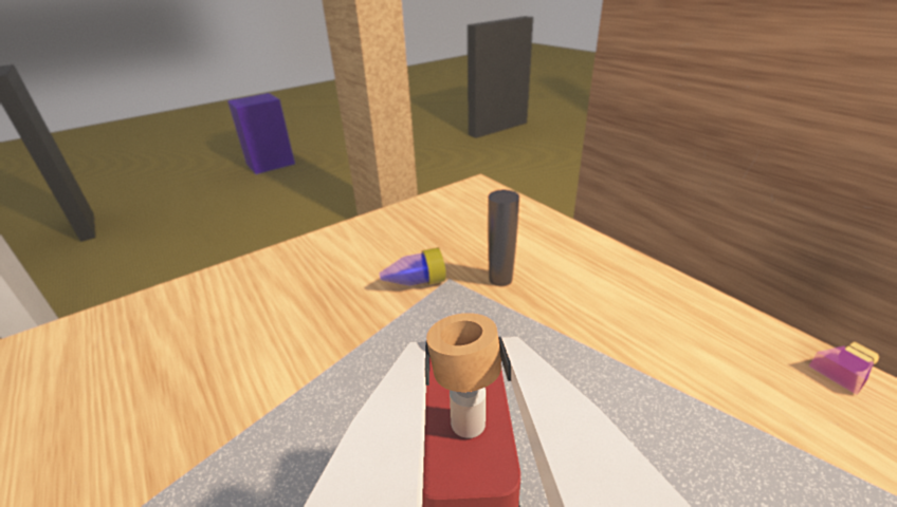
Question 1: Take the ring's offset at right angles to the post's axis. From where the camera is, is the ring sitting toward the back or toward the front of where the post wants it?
front
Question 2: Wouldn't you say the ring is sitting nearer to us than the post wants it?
Yes
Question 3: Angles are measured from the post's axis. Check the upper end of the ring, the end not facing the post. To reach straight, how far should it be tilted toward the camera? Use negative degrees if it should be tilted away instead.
8.7°
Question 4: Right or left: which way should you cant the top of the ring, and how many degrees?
Right, 6.8 degrees
